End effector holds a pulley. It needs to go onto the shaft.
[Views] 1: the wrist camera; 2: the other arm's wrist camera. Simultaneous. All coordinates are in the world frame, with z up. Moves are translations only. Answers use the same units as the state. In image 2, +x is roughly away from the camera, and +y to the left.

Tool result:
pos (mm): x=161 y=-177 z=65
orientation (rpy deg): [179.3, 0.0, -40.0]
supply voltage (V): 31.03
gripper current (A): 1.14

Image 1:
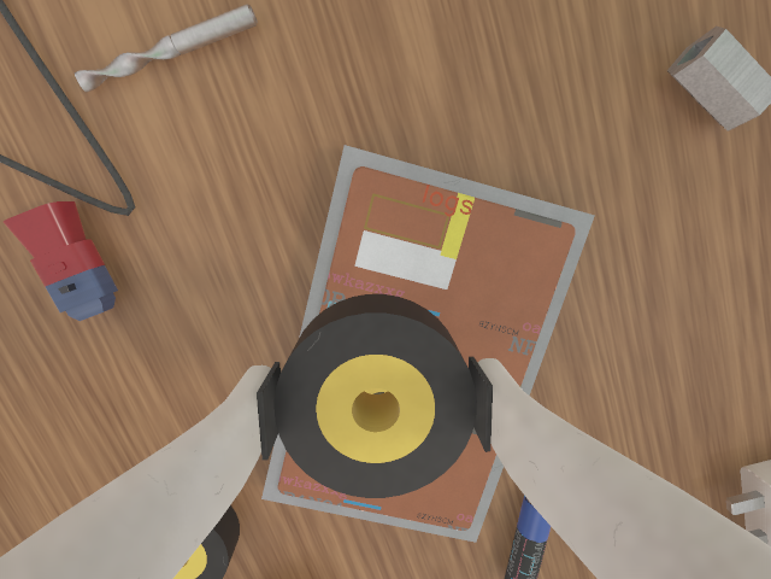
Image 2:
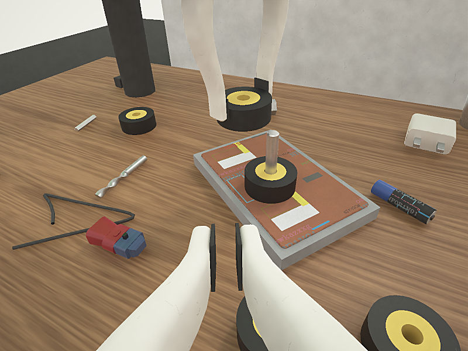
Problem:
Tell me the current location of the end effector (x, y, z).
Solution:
x=161 y=-177 z=65
